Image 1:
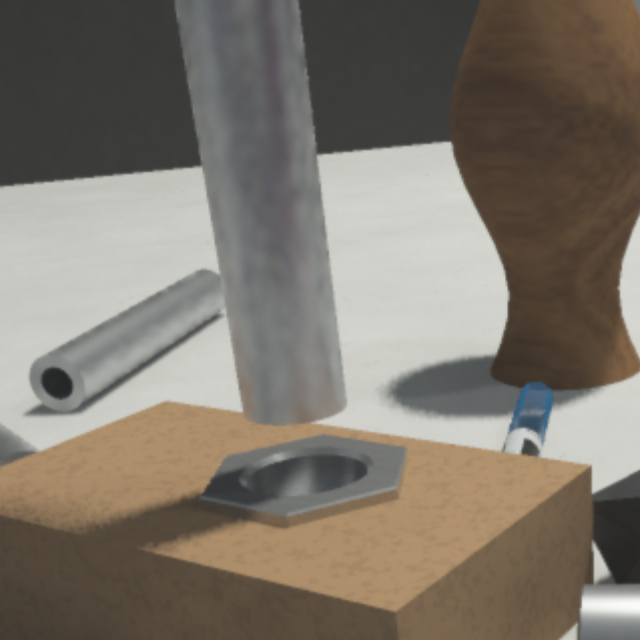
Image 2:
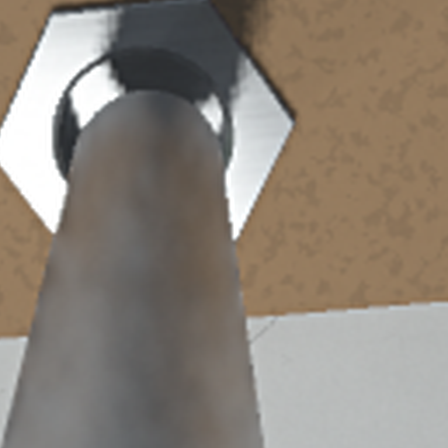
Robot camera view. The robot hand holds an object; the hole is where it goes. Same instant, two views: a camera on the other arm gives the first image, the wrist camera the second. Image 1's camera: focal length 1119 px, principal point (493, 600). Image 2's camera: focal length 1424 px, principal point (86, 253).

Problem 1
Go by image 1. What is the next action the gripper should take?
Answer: It's lined up and straight, so guide it straight in.
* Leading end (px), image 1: (295, 408)
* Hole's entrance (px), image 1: (306, 470)
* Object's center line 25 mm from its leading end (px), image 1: (274, 259)
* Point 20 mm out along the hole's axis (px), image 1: (290, 358)
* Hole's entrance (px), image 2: (141, 138)
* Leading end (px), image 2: (147, 163)
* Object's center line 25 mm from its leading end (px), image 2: (144, 226)
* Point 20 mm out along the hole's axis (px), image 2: (139, 180)
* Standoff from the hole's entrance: 11.1 mm
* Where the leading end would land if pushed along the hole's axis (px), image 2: (148, 141)
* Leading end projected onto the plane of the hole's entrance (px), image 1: (304, 468)
